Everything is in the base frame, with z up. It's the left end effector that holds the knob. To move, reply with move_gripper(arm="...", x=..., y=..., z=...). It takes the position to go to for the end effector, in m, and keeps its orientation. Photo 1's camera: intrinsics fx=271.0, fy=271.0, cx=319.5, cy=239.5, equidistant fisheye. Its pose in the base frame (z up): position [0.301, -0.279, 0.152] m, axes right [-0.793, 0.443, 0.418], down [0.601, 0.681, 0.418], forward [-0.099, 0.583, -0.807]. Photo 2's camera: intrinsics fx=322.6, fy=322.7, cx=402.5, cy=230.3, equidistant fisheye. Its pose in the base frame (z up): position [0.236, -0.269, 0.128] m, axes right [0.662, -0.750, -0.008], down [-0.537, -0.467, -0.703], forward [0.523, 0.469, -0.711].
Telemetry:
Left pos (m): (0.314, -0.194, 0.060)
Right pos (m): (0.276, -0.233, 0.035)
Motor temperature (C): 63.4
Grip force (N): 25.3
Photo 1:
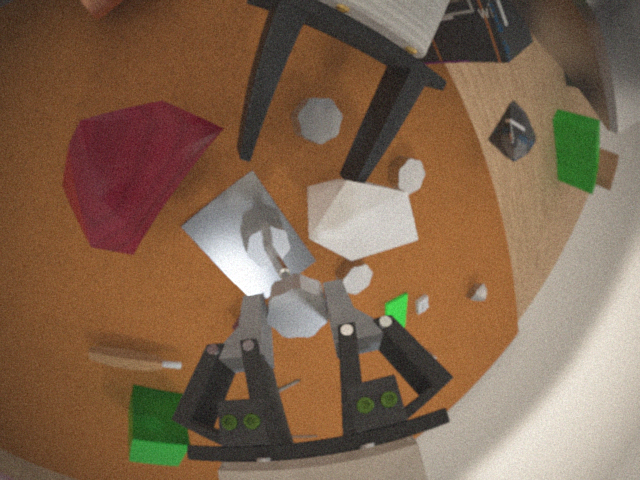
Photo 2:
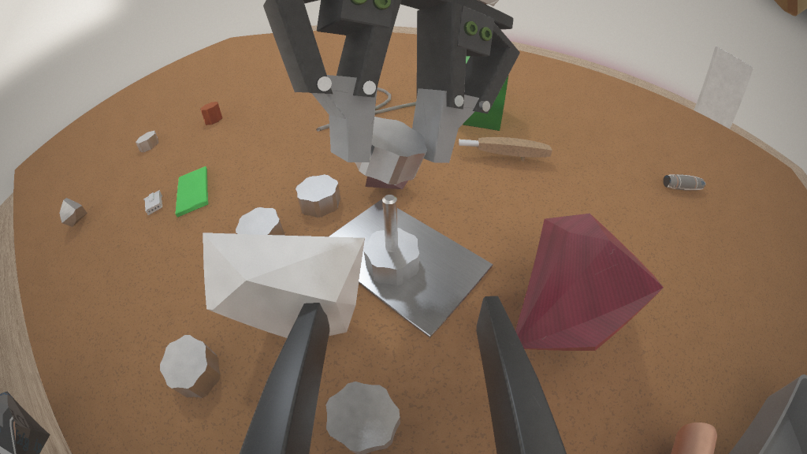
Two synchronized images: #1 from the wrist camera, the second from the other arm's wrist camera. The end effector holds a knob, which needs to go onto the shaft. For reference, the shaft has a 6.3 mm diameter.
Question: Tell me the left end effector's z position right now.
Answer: 0.060 m
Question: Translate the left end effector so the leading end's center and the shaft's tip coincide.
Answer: move_gripper(arm="left", x=0.312, y=-0.198, z=0.045)
